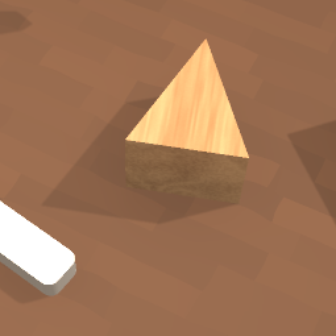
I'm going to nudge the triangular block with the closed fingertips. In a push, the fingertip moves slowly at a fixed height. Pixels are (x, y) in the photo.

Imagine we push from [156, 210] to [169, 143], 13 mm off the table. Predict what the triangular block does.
It slides, and turns clockwise by about 35° (seen from above).
